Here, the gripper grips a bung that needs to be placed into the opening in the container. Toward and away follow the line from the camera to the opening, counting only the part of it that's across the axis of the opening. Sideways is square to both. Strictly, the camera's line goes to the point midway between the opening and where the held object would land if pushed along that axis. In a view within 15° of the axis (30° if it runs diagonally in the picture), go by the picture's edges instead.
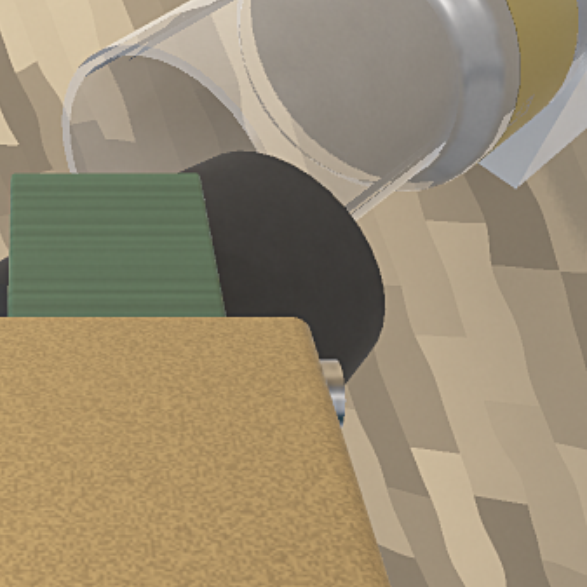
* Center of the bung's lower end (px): (275, 264)
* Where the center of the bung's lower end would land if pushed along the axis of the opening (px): (309, 239)
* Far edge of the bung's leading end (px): (210, 305)
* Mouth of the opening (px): (166, 180)
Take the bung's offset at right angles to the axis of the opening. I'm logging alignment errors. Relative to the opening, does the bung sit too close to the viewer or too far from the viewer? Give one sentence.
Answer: It sits too close to the viewer.
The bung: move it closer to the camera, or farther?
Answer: Farther
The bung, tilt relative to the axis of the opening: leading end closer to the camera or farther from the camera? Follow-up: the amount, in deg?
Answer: 1° farther
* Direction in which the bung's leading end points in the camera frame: [0.70, -0.44, 0.56]
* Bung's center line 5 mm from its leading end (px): (249, 285)
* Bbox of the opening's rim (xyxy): [70, 55, 276, 298]
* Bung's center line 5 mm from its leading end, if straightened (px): (249, 285)
